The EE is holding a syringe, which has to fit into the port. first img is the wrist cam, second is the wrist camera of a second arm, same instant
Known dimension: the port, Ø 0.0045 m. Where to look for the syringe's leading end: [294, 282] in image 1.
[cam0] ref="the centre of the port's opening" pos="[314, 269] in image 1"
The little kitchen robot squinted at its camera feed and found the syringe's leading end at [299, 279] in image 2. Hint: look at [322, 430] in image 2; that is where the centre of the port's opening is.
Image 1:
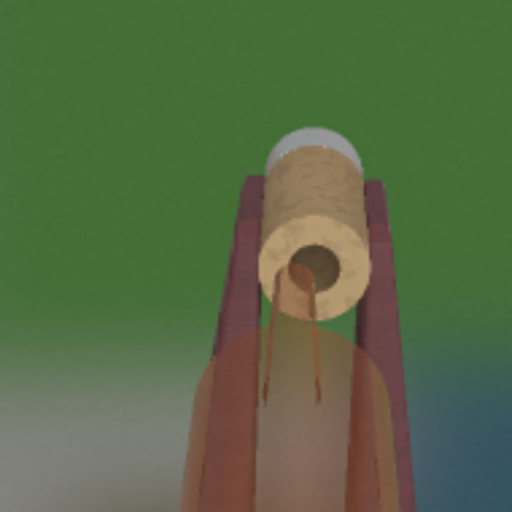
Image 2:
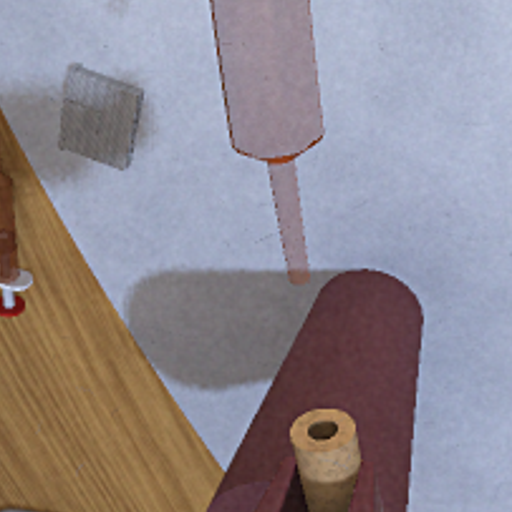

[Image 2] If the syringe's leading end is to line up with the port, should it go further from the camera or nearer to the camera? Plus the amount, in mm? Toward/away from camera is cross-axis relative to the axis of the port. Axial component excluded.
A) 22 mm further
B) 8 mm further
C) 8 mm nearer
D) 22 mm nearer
C
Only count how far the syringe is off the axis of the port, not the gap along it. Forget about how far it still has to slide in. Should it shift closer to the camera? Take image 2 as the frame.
Yes
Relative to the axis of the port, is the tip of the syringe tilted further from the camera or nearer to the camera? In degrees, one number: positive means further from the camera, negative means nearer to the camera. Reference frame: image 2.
0.0
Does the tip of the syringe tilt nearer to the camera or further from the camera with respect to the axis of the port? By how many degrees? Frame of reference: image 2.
0.0°
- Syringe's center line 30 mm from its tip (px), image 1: [290, 476]
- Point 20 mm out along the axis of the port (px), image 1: [314, 365]
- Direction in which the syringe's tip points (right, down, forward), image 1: [0.01, -0.45, 0.89]
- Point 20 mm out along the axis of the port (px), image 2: [301, 320]
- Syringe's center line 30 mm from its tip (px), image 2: [269, 78]
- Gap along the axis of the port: 22 mm
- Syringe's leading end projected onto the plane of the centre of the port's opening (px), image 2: [321, 396]
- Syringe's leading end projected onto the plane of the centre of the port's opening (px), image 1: [296, 185]
